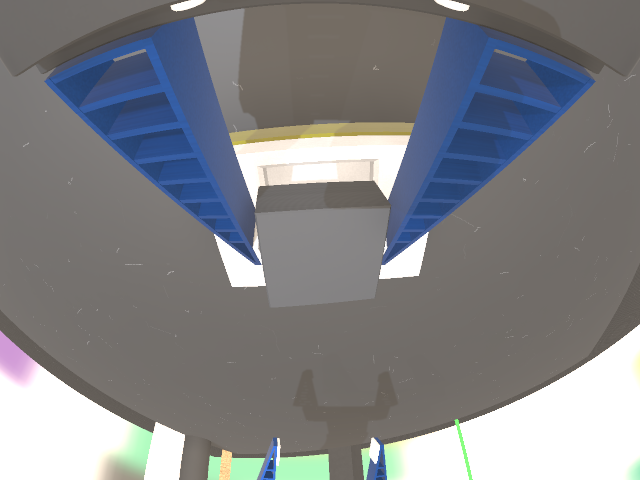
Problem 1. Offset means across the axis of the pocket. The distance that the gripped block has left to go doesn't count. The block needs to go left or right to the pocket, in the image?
Right

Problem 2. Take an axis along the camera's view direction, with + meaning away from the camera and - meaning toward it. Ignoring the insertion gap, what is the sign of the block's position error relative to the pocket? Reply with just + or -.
+

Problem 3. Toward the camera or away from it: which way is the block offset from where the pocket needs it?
Away

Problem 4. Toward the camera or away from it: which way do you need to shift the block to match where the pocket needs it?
Toward

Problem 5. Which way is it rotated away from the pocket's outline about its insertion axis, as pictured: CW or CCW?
CW

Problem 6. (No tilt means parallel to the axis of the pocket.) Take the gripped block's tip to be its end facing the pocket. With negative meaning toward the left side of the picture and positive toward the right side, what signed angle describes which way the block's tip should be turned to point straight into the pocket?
+5°

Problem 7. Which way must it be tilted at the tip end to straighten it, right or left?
right

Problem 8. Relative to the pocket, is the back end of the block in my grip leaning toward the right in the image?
Yes
